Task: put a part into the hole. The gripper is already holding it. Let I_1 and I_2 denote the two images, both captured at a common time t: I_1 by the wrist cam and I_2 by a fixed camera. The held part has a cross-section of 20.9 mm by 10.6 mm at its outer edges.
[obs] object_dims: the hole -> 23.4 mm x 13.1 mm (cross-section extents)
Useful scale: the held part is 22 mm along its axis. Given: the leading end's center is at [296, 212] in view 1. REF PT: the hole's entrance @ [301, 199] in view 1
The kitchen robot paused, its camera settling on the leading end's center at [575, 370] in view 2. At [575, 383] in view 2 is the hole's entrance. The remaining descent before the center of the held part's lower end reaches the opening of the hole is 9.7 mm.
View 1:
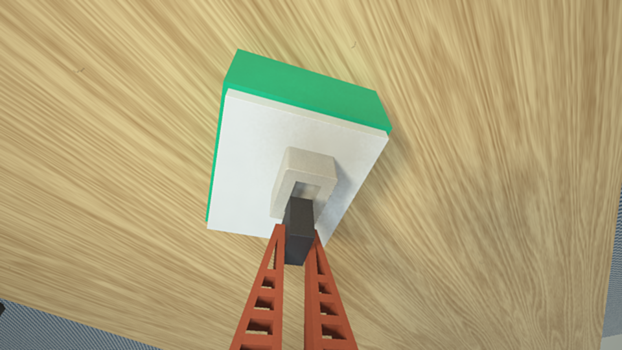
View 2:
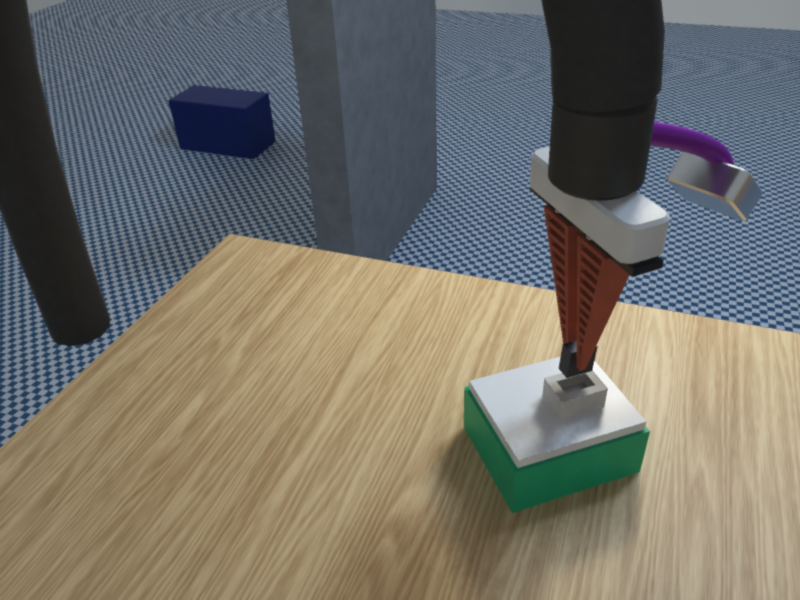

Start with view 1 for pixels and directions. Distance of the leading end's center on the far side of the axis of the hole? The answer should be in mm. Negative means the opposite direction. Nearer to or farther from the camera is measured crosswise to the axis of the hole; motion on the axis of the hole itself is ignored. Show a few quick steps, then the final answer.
View 1: leading end at [296, 212], hole at [301, 199]
View 2: leading end at [575, 370], hole at [575, 383]
Let g be the gap along the axis, d the offset away from view 1's camera, and s the offset to the right in view 1
s ≈ -2.9 mm
In view 1 it looks 6.2 mm out along the axis: 0.73 g + 0.69 d + 0.01 s = 6.2
In view 2 it looks 8.9 mm out along the axis: 0.74 g - 0.53 d - 0.41 s = 8.9
Solving: g = 9.6 mm, d = -1.1 mm
So: -1.1
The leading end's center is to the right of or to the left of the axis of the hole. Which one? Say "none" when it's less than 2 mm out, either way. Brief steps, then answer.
Leading end at [296, 212], hole at [301, 199]
Gap along the axis ≈ 9.7 mm
Pushed straight in, it lands at [296, 198]
Its miss has a component of 5.7 px to the left
Scale that way ≈ 1.96 px/mm
Offset = 5.7 / 1.96 = 2.9 mm
So: left
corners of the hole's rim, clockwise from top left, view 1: [295, 181], [321, 186], [307, 216], [283, 211]
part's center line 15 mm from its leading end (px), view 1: [296, 237]
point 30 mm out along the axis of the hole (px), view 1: [302, 249]
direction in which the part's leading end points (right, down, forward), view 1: [-0.06, -0.64, 0.77]
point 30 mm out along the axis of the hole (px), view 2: [580, 350]
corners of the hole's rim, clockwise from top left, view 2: [556, 381], [585, 373], [595, 385], [565, 393]
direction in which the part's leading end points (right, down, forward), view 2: [-0.01, 0.81, 0.59]
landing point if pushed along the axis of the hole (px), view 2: [573, 380]
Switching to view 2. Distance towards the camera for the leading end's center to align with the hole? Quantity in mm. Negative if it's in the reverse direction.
2.6
